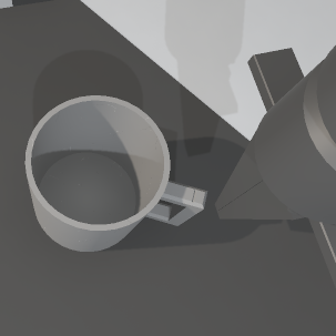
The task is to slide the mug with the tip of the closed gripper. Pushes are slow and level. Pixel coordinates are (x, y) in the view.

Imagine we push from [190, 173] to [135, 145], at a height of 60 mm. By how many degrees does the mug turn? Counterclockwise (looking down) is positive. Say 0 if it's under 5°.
22
